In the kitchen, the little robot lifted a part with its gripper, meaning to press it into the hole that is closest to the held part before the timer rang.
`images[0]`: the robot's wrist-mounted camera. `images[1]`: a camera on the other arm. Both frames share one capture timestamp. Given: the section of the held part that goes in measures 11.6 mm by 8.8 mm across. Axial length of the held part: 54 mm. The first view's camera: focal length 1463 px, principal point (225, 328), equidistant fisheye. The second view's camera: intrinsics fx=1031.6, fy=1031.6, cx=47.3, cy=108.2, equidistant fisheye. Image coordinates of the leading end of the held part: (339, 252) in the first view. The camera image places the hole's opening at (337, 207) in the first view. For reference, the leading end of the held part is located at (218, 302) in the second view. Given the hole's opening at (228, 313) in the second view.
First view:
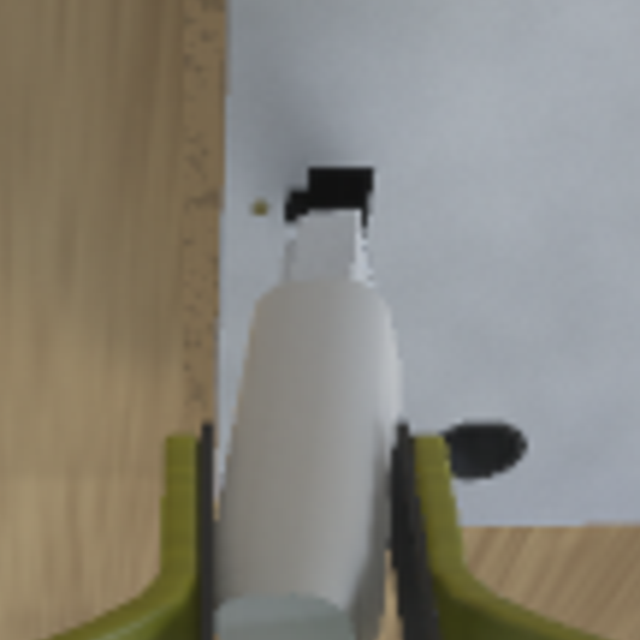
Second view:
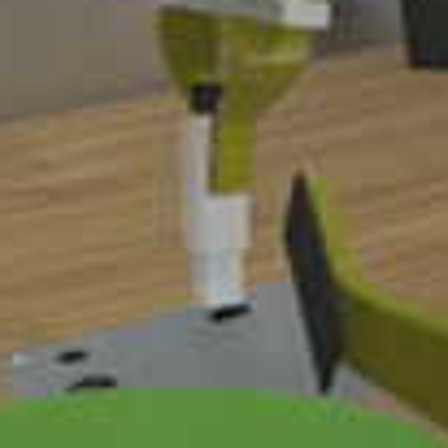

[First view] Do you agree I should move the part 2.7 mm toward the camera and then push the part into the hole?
No. Swing the part's tail end 7° right and 11° away from the camera, pivoting on its tip. Turn it 15° clockwise, as seen from its tail end. Then make that move, and push it straight in.
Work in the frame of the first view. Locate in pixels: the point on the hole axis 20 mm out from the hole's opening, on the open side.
(349, 350)
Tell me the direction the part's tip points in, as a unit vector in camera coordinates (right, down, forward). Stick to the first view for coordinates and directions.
[0.13, -0.65, 0.75]
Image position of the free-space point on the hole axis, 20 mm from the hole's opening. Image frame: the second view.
(219, 249)
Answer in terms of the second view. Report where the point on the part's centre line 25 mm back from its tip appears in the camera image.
(215, 216)
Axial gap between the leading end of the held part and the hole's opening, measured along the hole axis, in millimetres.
4.3 mm
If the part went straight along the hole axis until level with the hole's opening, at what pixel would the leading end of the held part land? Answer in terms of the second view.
(220, 316)
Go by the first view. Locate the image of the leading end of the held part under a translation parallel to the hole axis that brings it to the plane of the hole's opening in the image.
(336, 224)
